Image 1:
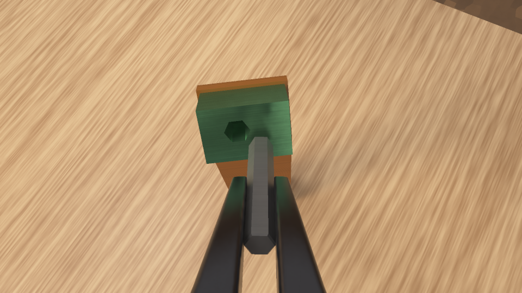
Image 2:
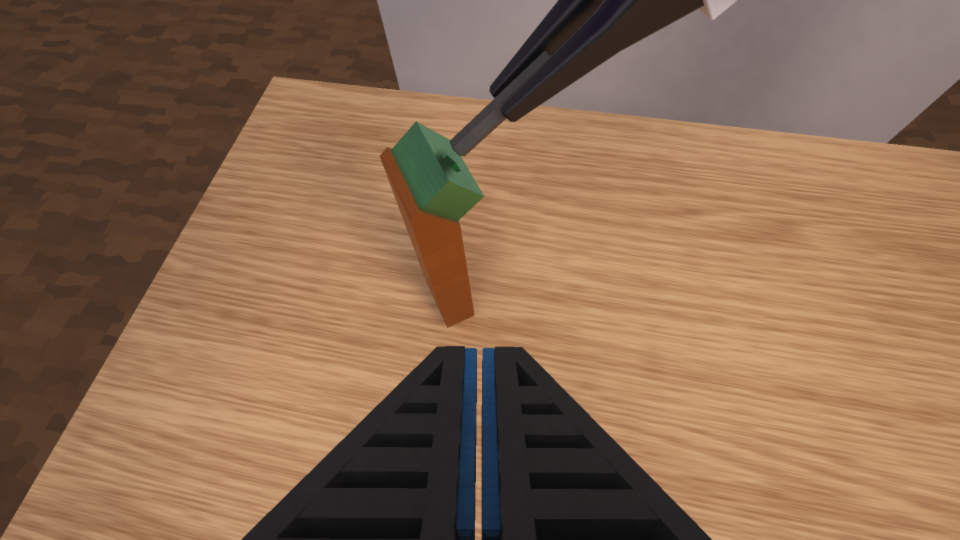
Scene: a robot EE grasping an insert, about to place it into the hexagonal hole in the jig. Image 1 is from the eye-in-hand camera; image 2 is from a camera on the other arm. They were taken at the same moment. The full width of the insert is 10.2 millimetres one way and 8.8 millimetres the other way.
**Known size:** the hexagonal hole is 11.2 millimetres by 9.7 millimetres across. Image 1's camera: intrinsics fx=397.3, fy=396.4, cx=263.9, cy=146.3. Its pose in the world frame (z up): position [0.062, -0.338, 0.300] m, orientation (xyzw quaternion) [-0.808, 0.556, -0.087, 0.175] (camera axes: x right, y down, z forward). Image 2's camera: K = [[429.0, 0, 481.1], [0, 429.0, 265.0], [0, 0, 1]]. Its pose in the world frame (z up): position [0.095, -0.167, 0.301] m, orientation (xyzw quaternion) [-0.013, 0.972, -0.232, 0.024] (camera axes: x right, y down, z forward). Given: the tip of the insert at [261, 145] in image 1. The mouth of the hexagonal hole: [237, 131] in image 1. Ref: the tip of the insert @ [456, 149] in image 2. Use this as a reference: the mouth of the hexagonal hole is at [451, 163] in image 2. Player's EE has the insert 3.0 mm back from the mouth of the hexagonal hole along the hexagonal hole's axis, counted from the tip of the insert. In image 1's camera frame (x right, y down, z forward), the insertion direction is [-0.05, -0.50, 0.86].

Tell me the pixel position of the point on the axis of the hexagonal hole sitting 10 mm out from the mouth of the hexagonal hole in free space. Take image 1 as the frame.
[236, 143]
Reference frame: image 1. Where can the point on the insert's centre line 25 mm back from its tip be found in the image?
[260, 181]
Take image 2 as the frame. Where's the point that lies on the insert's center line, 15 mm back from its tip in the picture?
[479, 127]
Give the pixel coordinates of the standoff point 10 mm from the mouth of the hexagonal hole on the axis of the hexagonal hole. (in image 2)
[466, 148]
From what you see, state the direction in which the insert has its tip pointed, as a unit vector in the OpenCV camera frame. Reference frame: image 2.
[-0.73, 0.54, 0.41]
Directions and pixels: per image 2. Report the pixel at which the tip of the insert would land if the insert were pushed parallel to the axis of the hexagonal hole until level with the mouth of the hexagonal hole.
[452, 153]
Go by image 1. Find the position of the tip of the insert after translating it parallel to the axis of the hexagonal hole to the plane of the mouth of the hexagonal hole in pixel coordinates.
[260, 141]
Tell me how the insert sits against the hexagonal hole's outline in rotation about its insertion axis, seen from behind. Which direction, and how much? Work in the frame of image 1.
Clockwise, 6.5 degrees
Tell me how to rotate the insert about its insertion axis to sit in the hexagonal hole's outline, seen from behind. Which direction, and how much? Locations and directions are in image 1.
Counterclockwise, 6.5 degrees
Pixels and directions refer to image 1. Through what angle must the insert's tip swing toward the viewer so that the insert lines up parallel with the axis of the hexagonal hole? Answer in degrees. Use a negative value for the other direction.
-2.0
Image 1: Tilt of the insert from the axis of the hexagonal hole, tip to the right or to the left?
Right
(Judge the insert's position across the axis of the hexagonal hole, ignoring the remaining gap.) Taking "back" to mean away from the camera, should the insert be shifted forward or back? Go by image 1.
forward
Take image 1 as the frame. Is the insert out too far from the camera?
Yes
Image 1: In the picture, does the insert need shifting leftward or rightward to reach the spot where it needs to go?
It needs shifting leftward.
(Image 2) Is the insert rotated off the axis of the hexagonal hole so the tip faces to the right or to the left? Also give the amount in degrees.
Left, 3.2°
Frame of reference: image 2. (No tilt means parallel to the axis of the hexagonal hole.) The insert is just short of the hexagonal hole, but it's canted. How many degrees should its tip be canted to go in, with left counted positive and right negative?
-3.2°
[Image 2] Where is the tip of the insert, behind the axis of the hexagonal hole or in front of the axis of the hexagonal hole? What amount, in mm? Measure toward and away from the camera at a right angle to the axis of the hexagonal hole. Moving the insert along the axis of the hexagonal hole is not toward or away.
Behind, 11 mm
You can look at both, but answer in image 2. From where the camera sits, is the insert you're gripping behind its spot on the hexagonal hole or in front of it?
Behind
